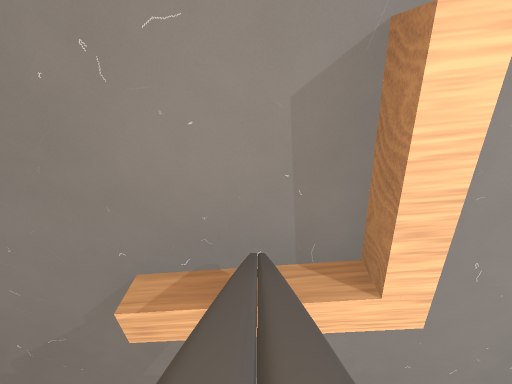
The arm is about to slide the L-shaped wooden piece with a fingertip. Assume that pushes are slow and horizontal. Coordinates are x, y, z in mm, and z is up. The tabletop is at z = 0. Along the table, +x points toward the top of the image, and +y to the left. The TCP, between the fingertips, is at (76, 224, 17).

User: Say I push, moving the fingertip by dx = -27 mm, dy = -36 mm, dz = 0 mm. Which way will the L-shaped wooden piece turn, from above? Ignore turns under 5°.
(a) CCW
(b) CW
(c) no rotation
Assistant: a
